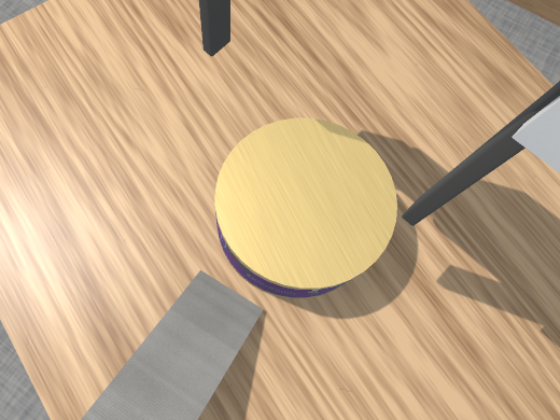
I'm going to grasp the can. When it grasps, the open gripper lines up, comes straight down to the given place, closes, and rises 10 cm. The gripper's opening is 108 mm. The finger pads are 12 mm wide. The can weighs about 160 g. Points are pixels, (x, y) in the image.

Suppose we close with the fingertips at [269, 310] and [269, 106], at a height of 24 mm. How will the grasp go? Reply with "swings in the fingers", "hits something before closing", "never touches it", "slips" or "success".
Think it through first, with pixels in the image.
Way in: clear.
The fingers overlap it by 11 mm from their tips.
Width at the pads: 81 mm
Once gripped, the pads press on it about 15° from head-on.
Weight: about 160 g
Center of mass: [299, 211], 16 mm horizontally from the middle of where it's gripped
The pads can hold that.
Answer: success
